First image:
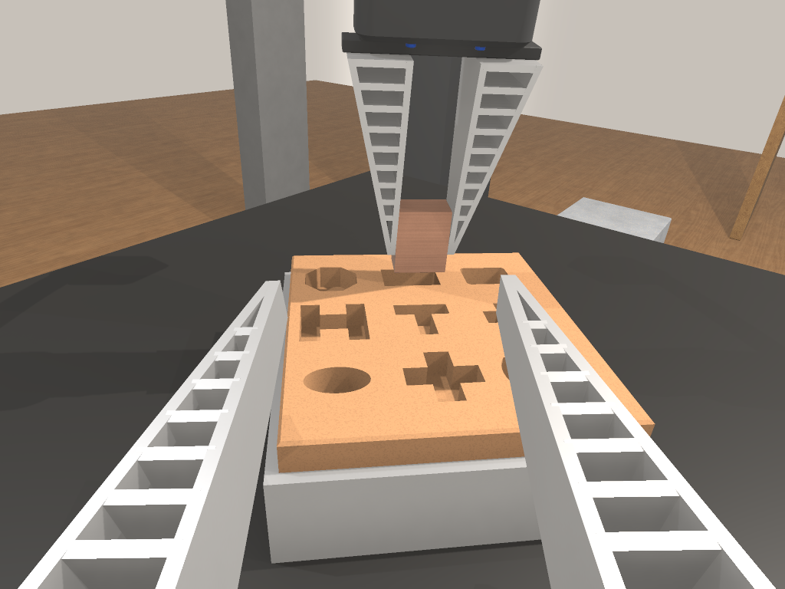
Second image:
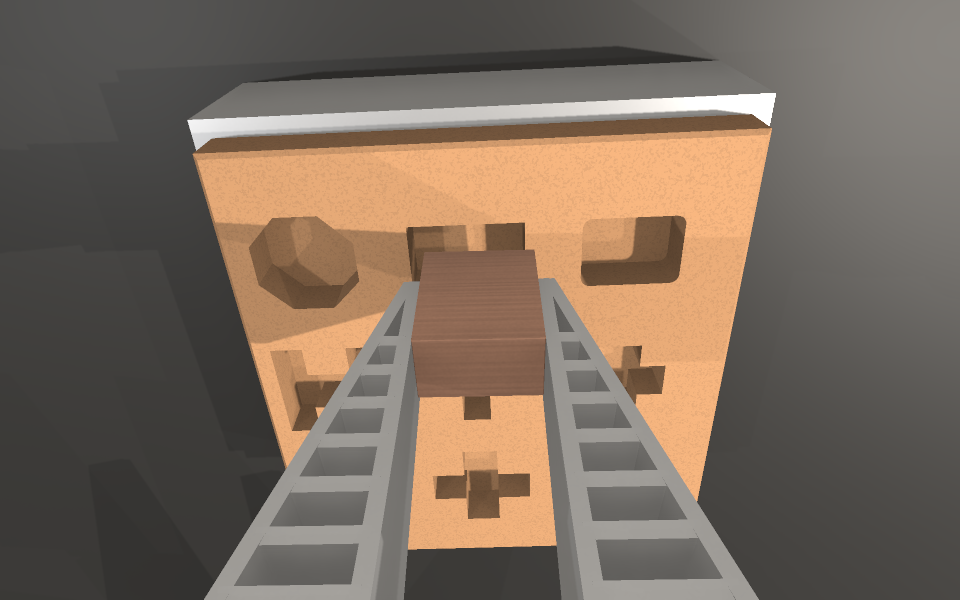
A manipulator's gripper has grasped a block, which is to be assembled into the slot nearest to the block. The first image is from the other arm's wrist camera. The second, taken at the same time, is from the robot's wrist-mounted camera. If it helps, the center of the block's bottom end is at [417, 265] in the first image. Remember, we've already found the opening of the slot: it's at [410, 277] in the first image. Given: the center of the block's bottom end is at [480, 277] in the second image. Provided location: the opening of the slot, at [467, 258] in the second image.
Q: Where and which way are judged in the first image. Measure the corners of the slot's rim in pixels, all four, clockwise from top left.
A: [380, 269], [433, 268], [440, 284], [384, 286]

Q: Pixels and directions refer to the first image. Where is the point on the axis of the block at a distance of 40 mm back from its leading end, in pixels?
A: [422, 208]

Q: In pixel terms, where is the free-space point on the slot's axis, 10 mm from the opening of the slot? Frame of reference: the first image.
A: [411, 263]

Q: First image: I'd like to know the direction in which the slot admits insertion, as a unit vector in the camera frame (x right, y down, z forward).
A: [-0.05, 0.87, 0.49]

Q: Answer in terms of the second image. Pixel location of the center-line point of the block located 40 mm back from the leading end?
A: [479, 364]

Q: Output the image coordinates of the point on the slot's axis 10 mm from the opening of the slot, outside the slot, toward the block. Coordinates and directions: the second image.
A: [466, 273]

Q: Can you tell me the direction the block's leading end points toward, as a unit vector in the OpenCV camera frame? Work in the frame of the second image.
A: [0.01, -0.58, 0.82]

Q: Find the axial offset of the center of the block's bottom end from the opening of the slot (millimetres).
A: 9.6 mm

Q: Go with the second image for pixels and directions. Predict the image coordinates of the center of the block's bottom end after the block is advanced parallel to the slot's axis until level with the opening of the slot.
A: [480, 262]

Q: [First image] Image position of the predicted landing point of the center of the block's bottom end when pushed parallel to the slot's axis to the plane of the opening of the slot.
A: [416, 278]

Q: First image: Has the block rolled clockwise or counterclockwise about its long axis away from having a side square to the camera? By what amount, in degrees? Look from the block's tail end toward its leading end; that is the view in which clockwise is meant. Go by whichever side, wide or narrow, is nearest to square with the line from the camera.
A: Counterclockwise, 11°

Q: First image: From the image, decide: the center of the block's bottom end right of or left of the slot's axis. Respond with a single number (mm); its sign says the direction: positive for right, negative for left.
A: 4.3

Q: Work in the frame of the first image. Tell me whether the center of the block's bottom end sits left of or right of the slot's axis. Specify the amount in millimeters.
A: Right, 4.3 mm

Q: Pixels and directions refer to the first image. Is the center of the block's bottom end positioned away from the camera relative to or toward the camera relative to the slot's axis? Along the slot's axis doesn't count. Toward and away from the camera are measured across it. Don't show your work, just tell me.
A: Toward

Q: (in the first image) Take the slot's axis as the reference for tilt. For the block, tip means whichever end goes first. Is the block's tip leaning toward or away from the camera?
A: It's leaning away from the camera.

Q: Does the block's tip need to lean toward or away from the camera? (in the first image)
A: It needs to lean toward the camera.

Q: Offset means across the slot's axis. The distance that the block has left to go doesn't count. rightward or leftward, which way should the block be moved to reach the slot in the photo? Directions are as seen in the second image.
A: leftward

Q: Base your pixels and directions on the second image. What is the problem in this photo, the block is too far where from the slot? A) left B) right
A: B
